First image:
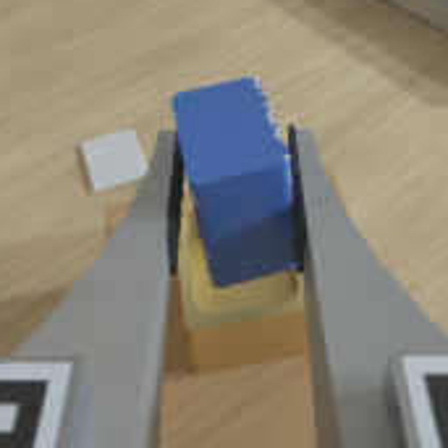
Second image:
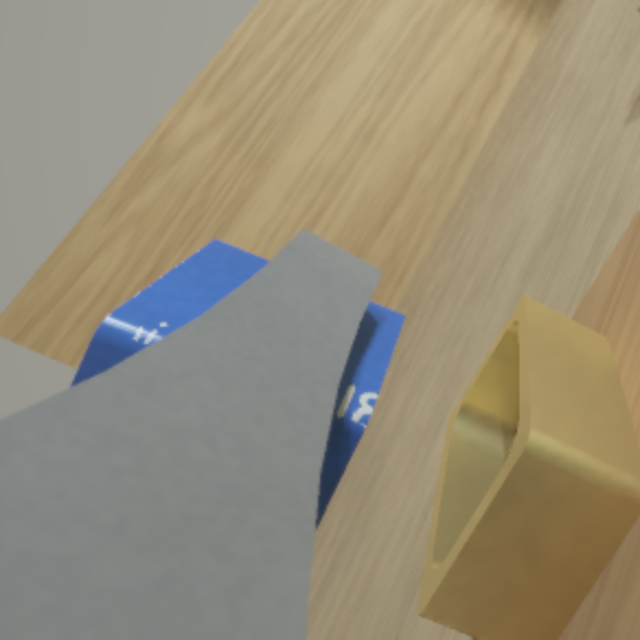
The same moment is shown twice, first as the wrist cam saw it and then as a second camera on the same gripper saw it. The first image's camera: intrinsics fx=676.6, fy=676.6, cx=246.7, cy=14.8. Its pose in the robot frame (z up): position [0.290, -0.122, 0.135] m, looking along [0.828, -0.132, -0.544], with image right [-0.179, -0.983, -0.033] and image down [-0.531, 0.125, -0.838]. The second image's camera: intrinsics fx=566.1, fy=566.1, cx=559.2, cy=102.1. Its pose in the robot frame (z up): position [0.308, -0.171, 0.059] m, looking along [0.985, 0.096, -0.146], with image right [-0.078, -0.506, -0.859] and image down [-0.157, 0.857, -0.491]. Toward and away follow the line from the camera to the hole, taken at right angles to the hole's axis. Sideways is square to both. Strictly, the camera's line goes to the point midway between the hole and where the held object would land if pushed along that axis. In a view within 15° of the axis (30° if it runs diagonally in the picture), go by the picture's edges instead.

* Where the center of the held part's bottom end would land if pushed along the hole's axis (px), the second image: [477, 467]
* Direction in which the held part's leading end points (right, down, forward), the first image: [0.10, 0.83, 0.55]
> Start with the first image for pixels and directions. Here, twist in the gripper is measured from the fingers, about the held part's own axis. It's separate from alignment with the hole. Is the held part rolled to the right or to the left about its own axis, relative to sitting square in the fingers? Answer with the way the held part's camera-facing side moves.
Right
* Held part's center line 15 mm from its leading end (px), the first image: [231, 158]
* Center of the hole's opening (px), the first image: [238, 250]
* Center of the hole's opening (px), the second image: [480, 426]
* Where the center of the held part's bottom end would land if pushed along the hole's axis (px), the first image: [246, 280]
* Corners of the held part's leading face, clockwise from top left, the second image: [407, 310], [369, 421], [301, 561], [358, 412]
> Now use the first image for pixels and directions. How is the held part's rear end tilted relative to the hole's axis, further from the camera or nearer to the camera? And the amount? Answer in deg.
1 degree nearer
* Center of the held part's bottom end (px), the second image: [362, 415]
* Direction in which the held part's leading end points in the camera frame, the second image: [0.89, 0.43, 0.14]
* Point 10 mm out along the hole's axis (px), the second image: [397, 388]
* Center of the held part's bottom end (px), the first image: [243, 228]
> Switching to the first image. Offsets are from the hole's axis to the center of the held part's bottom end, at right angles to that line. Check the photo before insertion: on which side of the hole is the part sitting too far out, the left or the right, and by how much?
The right, 0.9 mm
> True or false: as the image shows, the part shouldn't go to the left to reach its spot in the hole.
False
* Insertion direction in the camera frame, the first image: [0.03, 0.84, 0.54]
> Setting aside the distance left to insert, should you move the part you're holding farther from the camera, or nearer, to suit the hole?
Farther
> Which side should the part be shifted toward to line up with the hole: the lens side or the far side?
the far side
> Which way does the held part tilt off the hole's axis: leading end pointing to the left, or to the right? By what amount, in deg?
4 degrees right
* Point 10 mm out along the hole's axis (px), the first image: [236, 209]
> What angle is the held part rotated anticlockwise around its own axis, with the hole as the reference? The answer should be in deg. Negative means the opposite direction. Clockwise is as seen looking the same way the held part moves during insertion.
2
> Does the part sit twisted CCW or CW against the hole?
It sits twisted 2° CCW.
